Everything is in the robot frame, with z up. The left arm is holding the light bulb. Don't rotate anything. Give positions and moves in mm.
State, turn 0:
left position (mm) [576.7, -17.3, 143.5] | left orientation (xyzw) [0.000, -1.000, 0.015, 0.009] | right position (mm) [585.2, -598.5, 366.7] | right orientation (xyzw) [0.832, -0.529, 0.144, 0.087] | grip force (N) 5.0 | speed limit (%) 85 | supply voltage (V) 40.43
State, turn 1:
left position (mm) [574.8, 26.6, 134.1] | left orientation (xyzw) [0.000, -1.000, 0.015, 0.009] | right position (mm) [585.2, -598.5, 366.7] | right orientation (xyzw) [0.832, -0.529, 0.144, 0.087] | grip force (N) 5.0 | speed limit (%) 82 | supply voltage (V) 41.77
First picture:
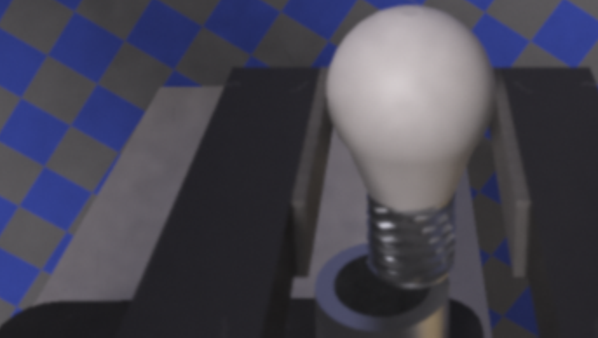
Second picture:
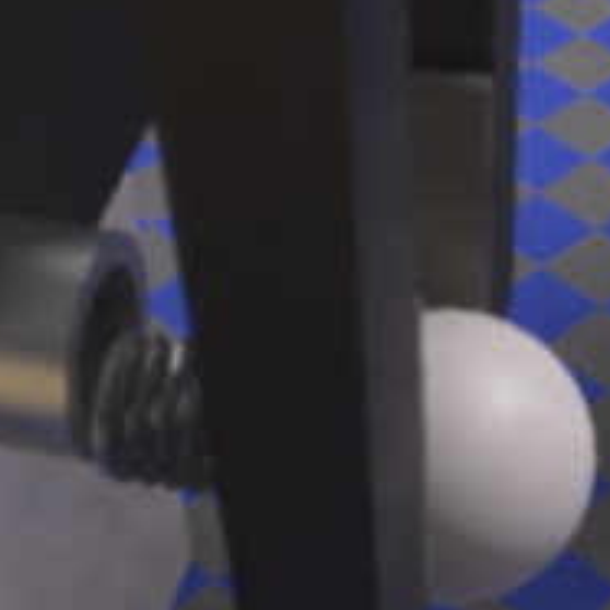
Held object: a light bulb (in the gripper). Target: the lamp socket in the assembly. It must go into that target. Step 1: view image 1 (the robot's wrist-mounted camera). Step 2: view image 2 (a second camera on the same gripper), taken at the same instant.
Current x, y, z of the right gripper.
[585.2, -598.5, 366.7]
